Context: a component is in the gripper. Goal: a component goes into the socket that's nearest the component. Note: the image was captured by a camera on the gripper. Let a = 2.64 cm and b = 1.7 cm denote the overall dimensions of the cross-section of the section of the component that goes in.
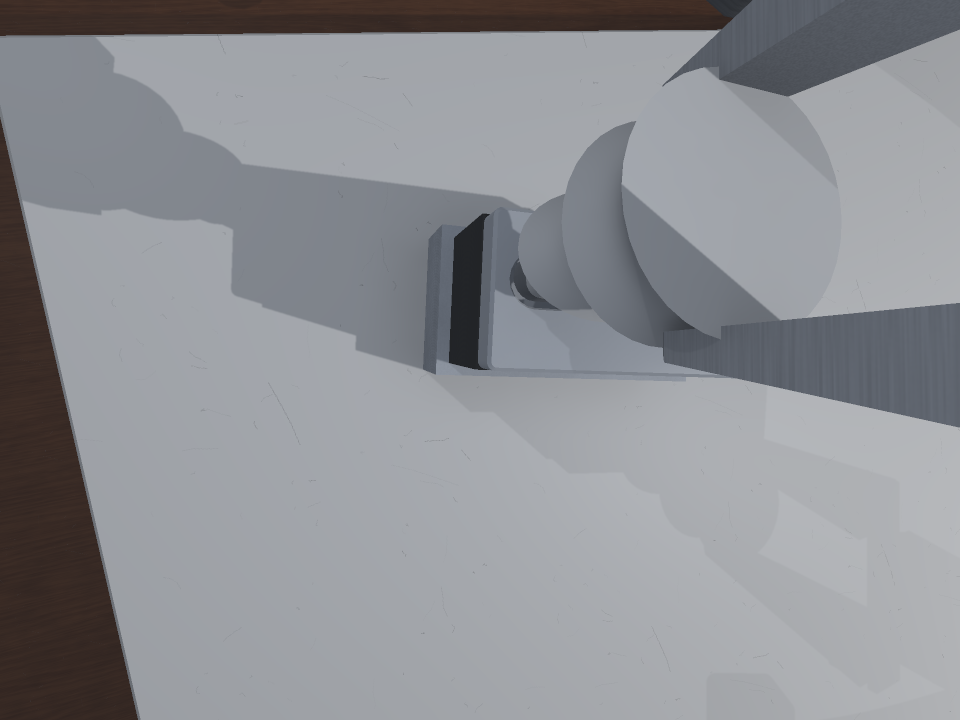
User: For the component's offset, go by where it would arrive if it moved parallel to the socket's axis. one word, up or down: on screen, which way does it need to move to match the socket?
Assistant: down
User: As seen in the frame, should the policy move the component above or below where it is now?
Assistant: Below
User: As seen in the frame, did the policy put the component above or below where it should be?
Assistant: Above
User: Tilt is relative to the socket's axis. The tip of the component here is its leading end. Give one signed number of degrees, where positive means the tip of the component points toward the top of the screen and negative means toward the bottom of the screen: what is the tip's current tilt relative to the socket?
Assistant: -3
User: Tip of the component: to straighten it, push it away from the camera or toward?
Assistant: Away
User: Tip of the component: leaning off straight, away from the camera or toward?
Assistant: Toward
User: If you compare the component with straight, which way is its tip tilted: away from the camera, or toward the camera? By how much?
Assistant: Toward the camera, 5 degrees
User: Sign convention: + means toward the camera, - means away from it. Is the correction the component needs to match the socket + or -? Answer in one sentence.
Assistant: The correction is -.
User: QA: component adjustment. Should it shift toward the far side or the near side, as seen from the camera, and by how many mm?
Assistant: Far side, 3.2 mm
